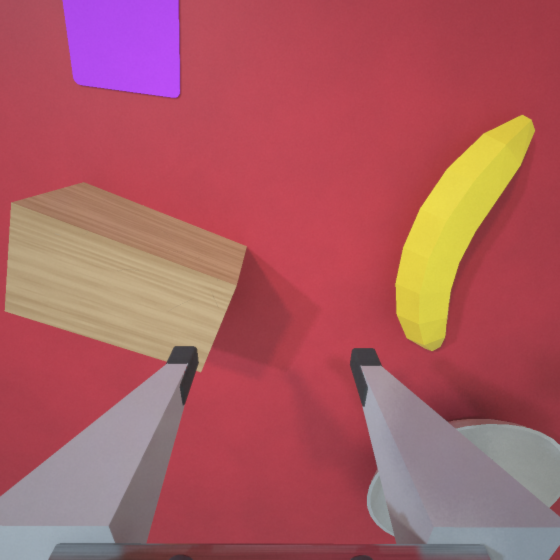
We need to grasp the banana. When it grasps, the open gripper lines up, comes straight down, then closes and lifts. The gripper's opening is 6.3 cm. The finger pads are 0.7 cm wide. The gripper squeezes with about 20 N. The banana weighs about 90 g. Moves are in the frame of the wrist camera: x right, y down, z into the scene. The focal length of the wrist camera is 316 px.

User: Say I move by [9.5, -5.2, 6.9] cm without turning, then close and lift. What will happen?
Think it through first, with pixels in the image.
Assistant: Open fingertips: [376, 247] and [475, 249]
Their height above the table: 0.4 cm
Way in: clear.
The fingers overlap it by 2.7 cm from their tips.
Width at the pads: 3.5 cm
Once gripped, the pads press on it about 5° from head-on.
Weight: about 90 g
Center of mass: [442, 252], 0.5 cm horizontally from the middle of where it's gripped
The pads can hold that.
Answer: It's held firmly, and lifts cleanly.

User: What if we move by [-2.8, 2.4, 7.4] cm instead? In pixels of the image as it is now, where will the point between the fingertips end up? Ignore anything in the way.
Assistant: [233, 365]

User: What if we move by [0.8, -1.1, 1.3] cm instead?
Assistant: [291, 324]
